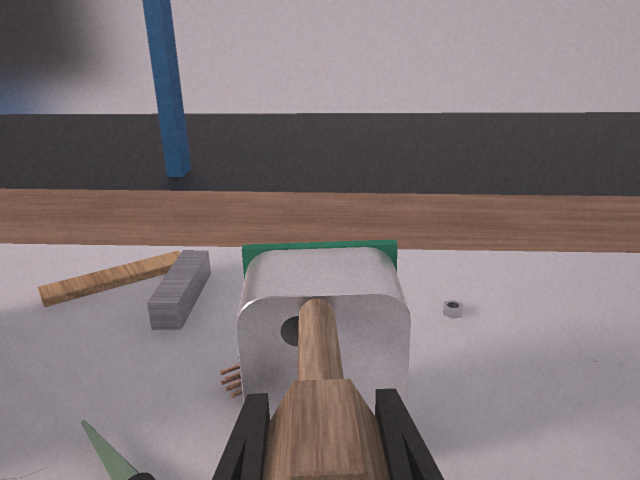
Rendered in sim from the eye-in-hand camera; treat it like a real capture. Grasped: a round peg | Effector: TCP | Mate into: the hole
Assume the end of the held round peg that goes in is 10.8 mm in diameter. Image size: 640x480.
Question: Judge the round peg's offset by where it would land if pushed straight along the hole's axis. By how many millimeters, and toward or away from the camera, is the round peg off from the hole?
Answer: 7.3 mm toward the camera.
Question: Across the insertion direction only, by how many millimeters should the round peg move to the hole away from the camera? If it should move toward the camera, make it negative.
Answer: +7.3 mm
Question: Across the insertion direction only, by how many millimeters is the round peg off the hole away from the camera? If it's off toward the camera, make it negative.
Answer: -7.3 mm
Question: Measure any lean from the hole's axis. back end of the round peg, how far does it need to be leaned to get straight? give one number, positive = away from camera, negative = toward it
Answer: +9°
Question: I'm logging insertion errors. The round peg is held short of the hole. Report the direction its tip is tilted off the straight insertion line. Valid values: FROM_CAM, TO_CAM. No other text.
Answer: FROM_CAM
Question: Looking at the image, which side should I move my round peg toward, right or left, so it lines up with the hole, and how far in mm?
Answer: Left, 5.6 mm
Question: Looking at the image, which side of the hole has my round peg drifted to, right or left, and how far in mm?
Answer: Right, 5.6 mm
